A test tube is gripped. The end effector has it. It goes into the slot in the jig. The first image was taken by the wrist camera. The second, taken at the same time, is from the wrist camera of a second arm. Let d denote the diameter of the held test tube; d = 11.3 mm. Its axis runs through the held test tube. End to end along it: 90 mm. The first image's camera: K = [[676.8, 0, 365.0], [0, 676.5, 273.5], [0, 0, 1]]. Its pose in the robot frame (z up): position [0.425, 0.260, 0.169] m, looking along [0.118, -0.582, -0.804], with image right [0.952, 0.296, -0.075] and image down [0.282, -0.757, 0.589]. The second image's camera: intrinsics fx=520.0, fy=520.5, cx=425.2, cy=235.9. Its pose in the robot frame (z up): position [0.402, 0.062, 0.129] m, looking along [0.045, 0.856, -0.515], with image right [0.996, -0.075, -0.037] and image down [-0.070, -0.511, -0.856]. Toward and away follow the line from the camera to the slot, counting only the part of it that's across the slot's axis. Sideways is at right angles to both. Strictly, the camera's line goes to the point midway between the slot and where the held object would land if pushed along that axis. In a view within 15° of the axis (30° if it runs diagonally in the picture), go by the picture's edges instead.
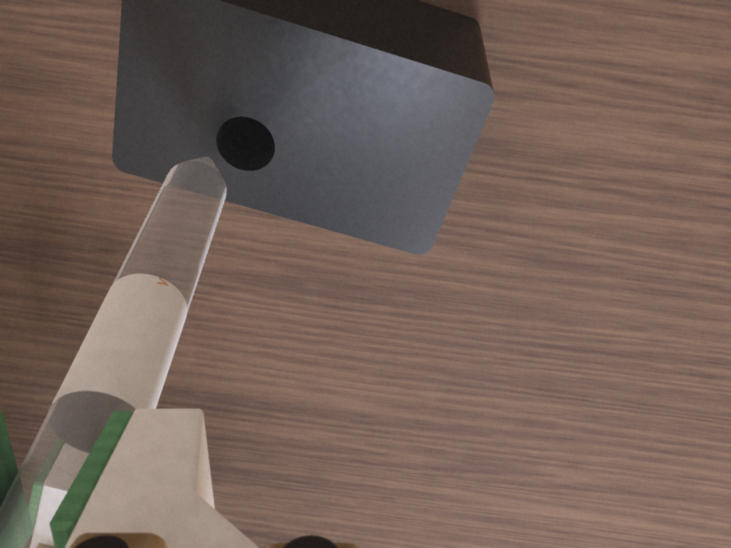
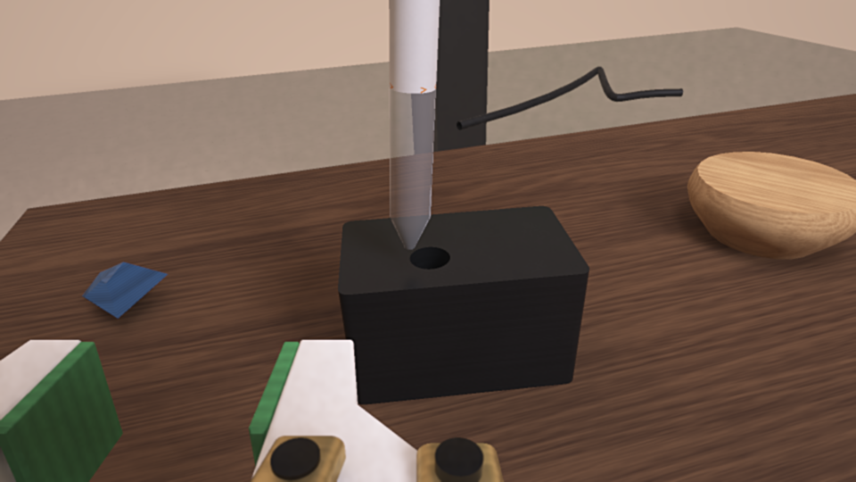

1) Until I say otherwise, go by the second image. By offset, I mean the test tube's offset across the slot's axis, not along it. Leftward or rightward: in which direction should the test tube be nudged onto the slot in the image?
Rightward
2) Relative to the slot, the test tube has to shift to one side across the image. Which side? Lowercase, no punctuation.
right
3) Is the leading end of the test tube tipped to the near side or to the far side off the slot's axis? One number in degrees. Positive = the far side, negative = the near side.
-2
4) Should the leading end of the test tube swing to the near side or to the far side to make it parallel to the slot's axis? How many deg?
Far side, 2°
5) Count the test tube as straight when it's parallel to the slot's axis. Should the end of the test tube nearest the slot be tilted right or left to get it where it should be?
right
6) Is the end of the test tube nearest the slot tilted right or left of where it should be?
left
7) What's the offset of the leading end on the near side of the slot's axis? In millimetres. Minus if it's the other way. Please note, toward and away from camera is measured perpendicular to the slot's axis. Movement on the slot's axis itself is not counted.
3
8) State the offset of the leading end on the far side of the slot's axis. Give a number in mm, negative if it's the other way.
-3
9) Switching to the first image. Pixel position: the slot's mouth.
x=245, y=144
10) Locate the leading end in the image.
x=206, y=163
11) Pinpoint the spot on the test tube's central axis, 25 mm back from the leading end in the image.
x=178, y=230
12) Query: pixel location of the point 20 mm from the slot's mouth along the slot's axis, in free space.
x=221, y=192
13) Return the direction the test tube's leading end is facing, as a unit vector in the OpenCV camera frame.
[0.00, -0.59, 0.81]
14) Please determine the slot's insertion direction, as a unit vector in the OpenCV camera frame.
[0.08, -0.59, 0.80]
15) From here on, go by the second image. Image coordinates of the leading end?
x=409, y=247
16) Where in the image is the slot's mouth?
x=429, y=257
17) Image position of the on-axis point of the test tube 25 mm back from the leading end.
x=411, y=165
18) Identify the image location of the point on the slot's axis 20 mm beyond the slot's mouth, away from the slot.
x=427, y=197
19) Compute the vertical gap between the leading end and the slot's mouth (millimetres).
6 mm
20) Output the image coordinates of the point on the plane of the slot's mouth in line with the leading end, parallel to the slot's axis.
x=410, y=265
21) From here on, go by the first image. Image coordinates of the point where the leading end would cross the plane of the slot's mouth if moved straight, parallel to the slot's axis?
x=214, y=149
